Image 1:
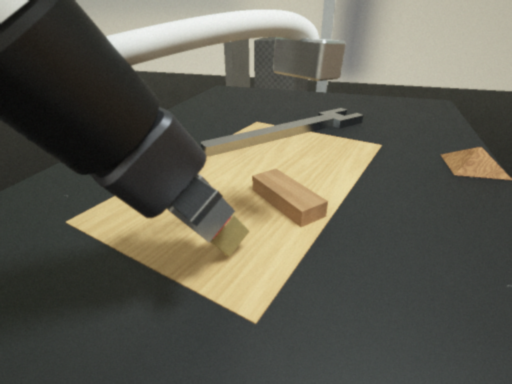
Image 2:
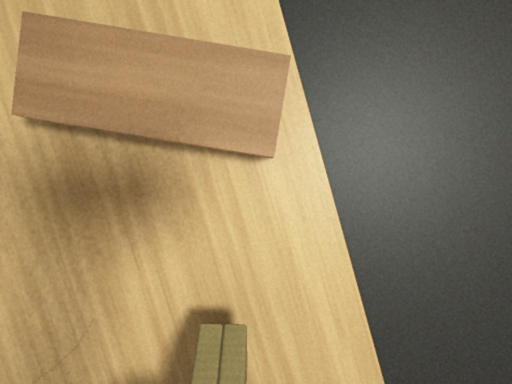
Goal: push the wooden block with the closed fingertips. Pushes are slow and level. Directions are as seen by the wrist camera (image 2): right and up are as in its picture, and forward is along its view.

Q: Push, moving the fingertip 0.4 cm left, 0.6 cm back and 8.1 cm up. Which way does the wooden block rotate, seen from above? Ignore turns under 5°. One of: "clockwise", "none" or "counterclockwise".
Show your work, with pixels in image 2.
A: The push goes from (224, 345) to (210, 97).
In image 2, it goes mostly up.
The center of mass is at (158, 91).
The push's line passes right of the center of mass.
Pushing up, right of the center of mass, turns it counterclockwise.
Answer: counterclockwise

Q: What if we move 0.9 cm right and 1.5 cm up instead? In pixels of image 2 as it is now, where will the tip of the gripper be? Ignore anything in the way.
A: (251, 299)
